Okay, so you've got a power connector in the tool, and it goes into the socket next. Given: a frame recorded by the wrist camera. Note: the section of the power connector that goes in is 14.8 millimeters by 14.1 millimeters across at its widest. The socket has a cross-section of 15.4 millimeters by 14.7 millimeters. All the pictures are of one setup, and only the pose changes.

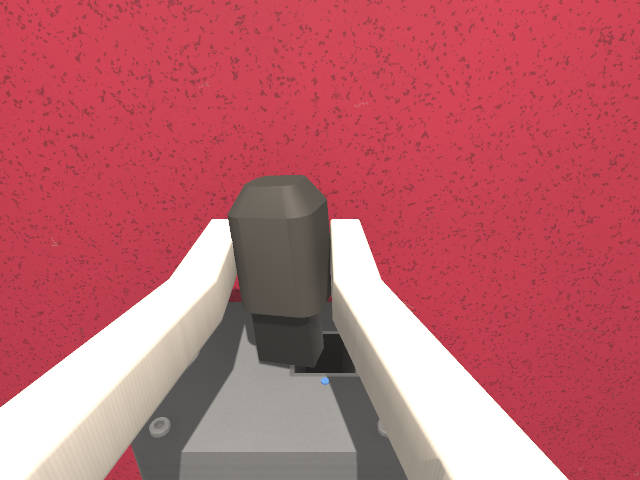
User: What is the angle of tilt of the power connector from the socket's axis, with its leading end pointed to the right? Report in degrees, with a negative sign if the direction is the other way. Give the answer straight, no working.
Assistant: 4
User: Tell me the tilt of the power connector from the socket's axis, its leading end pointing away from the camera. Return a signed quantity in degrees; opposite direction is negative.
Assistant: -8
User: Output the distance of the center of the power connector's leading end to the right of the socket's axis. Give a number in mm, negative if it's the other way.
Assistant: -8
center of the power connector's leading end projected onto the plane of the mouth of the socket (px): [296, 353]

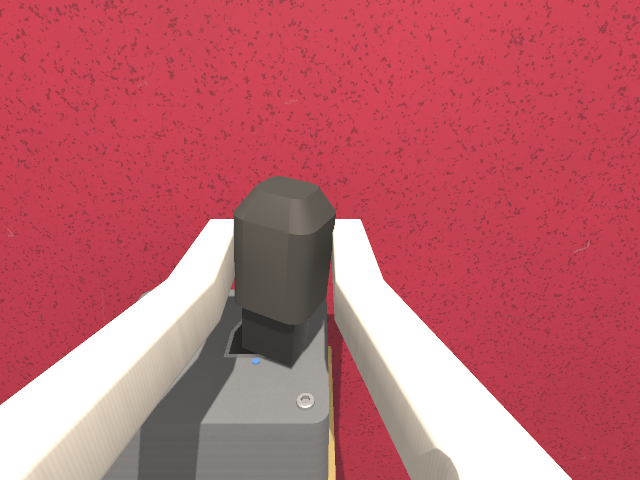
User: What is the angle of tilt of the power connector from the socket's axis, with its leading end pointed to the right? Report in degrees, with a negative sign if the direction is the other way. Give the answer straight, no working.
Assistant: -5
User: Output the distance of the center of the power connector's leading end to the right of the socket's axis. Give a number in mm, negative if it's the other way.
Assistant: 5
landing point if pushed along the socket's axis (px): [279, 345]
